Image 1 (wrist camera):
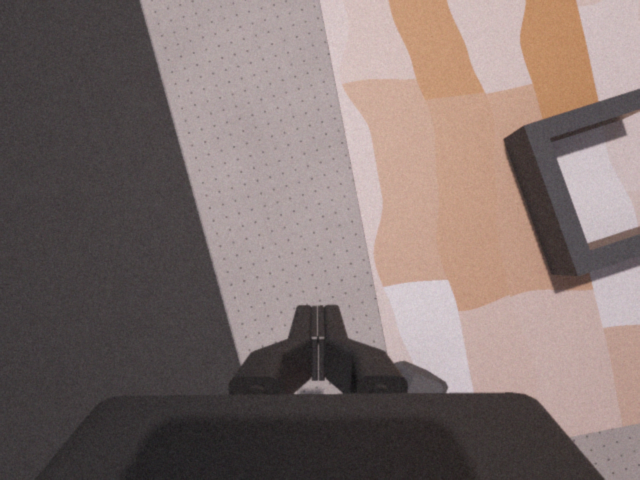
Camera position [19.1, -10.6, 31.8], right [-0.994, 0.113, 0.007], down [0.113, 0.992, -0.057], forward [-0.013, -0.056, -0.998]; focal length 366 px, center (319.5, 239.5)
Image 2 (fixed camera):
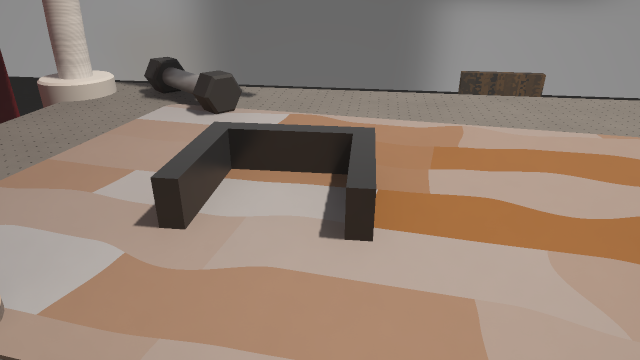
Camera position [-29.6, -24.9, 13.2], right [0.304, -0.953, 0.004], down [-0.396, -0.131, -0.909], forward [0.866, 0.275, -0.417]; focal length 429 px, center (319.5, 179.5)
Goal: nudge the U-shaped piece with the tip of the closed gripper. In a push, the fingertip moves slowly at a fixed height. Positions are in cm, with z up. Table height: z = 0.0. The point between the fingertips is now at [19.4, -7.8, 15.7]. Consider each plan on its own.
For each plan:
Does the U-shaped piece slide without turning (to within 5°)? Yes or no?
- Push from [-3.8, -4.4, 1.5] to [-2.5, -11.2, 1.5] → No
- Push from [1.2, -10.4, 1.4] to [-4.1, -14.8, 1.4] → Yes
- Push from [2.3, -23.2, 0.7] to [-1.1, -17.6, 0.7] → Yes
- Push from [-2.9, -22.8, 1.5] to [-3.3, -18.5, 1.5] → Yes
